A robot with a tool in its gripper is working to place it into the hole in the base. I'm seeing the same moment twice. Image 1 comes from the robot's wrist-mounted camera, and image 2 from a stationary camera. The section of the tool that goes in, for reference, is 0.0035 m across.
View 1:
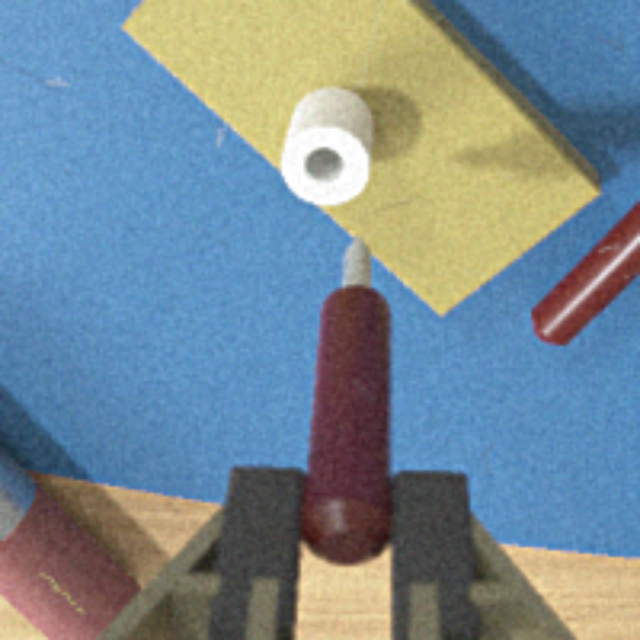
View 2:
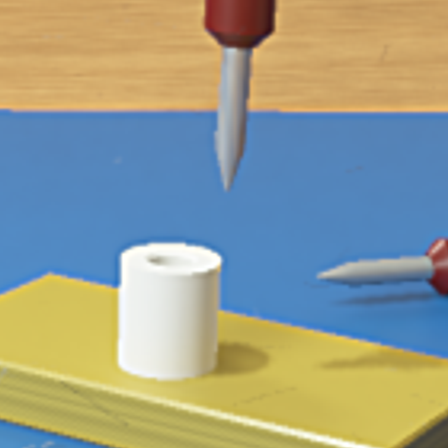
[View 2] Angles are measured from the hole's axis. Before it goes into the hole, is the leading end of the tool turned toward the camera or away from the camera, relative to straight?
toward

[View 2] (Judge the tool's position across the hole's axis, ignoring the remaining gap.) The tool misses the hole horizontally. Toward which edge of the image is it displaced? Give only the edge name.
right

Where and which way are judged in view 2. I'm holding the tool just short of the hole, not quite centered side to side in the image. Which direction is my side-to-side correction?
Leftward.

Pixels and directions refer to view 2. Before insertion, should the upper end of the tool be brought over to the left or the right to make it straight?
left

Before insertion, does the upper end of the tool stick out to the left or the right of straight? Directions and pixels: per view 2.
right

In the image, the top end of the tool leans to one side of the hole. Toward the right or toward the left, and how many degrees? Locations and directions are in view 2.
Toward the right, 2°

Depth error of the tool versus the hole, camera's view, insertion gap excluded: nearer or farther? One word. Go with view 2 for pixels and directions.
nearer
